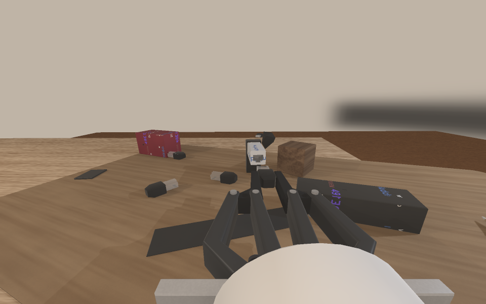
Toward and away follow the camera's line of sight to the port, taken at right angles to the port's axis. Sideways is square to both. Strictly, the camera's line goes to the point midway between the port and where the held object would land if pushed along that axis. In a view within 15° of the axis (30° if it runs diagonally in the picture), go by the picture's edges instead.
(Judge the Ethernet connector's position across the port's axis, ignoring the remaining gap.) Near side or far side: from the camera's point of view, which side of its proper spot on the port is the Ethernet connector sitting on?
Far side
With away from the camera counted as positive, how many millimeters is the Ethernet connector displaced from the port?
2 mm
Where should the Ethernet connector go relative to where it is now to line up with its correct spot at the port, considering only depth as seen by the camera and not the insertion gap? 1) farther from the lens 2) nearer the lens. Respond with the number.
2
